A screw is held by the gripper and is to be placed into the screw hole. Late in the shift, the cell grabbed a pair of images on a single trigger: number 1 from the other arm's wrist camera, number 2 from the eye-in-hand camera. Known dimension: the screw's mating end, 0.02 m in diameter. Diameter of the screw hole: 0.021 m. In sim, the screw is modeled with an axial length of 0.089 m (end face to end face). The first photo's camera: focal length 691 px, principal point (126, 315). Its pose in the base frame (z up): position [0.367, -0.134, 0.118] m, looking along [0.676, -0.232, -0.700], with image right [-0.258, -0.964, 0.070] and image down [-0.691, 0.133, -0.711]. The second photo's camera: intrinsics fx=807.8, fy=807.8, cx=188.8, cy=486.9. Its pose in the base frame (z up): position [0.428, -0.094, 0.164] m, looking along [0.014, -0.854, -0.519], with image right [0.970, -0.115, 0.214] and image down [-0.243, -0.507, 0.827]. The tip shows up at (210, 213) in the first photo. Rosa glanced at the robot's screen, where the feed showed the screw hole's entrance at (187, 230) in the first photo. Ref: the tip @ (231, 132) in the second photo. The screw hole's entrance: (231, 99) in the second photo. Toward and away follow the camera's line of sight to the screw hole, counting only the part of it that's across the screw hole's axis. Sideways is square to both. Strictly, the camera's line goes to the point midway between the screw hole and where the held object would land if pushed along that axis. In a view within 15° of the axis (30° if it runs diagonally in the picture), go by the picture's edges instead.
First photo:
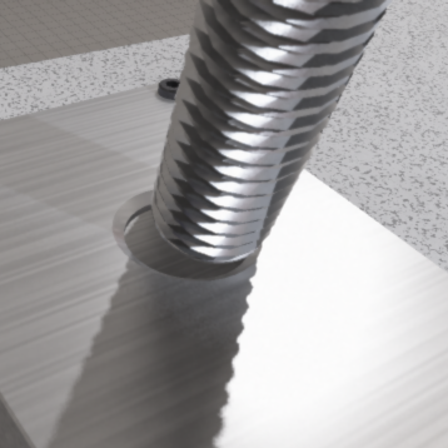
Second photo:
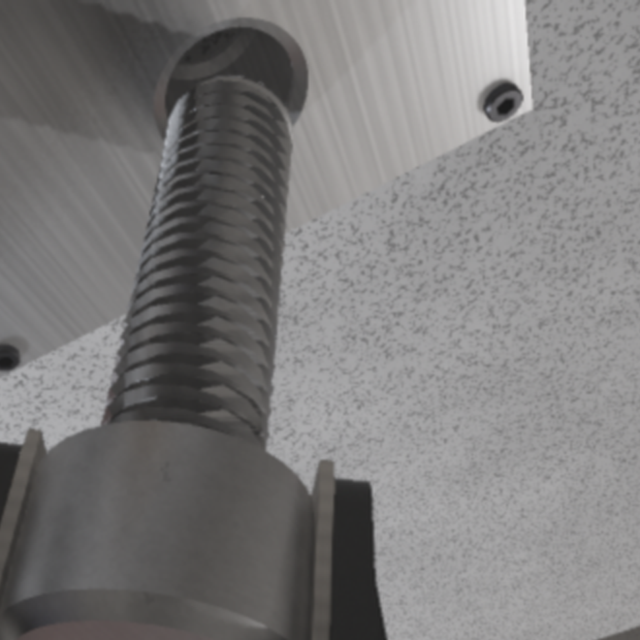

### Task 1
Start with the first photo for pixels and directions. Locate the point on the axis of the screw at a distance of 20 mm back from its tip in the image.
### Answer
(241, 129)
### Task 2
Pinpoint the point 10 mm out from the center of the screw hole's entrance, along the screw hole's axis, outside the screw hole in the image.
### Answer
(196, 179)
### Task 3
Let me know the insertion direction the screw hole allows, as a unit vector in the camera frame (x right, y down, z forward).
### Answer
[-0.07, 0.71, 0.70]
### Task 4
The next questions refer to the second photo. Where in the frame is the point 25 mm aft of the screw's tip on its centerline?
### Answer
(214, 238)
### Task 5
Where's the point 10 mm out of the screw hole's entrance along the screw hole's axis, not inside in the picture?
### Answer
(247, 137)
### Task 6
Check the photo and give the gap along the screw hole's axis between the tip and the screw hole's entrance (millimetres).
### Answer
4.0
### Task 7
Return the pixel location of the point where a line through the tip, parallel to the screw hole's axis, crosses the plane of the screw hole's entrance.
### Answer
(225, 117)
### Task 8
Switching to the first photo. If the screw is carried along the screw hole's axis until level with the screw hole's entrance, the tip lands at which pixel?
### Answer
(206, 233)
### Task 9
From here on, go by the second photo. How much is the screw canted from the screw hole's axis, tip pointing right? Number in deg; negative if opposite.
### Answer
+17.6
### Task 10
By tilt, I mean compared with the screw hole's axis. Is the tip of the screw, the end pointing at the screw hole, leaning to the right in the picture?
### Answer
Yes
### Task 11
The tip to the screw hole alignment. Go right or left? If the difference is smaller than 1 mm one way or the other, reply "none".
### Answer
right
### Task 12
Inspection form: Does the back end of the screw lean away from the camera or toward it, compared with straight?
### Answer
The back end leans 8.2° toward the camera.
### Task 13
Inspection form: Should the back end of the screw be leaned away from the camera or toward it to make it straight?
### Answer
The back end should be leaned 8.2° away from the camera.
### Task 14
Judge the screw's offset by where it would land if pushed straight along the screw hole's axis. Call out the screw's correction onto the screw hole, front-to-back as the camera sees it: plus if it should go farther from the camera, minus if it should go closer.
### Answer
-2.4 mm
